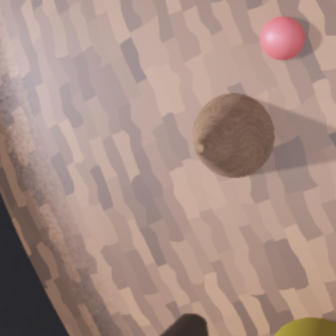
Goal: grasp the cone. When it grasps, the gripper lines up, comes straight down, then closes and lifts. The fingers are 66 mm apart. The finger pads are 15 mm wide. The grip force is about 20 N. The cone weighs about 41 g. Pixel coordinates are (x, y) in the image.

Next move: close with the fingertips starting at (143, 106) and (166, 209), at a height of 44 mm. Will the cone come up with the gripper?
No
